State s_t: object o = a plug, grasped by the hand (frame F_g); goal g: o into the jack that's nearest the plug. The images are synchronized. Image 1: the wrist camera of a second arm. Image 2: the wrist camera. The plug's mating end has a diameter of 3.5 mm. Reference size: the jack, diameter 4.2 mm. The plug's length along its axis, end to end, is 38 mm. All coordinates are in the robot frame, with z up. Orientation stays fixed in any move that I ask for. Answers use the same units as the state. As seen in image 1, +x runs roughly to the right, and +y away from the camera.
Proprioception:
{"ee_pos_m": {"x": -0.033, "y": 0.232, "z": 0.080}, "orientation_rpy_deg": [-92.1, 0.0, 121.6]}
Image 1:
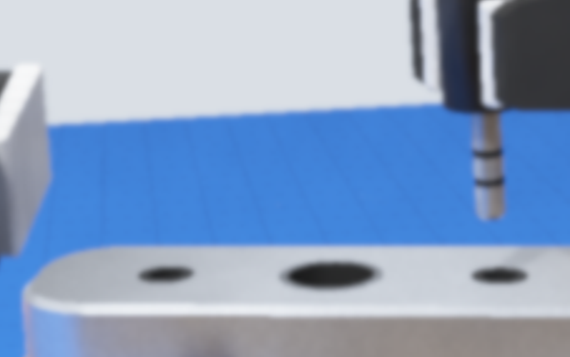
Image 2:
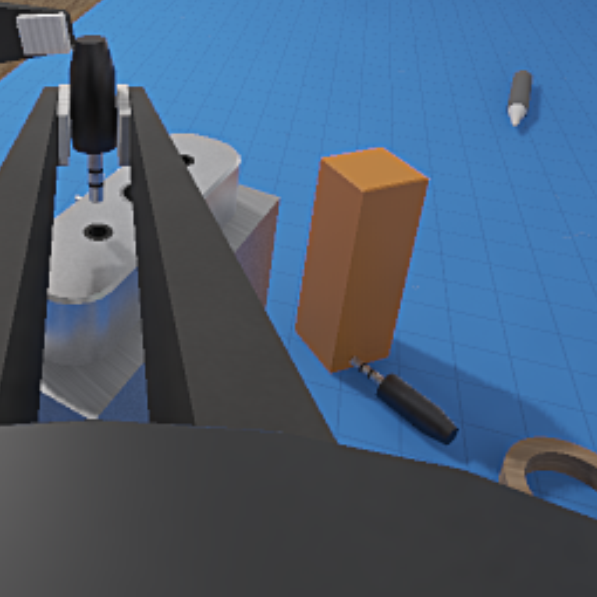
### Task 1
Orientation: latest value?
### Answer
[-92.1, 0.0, 121.6]

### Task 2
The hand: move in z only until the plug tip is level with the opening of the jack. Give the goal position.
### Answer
{"x": -0.033, "y": 0.232, "z": 0.072}

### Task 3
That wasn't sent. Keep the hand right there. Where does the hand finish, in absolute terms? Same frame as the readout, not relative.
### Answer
{"x": -0.033, "y": 0.232, "z": 0.080}
